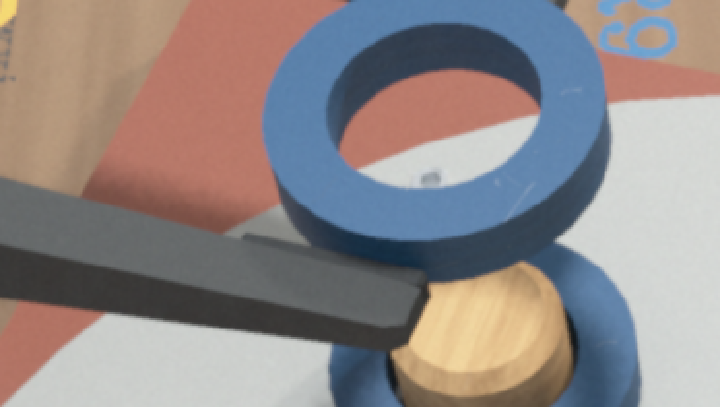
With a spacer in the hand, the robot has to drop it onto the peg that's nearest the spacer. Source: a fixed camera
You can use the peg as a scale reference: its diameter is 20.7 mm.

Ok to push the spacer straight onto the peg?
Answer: Yes. It's lined up and straight, so slide it straight on.

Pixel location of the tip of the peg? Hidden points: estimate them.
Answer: (473, 313)

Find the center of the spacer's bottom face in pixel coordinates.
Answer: (444, 150)

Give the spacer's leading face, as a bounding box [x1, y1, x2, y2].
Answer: [275, 25, 611, 285]

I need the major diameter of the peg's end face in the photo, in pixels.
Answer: 143

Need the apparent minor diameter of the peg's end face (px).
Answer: 113

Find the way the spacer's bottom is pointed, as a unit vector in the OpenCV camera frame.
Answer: [0.04, 0.64, 0.77]

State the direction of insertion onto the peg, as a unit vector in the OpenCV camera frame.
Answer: [0.04, 0.64, 0.77]

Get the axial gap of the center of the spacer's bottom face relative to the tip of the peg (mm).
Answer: 29.5

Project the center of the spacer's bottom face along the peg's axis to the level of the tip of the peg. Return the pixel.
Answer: (478, 308)

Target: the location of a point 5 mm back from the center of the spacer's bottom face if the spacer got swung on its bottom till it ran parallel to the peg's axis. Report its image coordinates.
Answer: (437, 121)
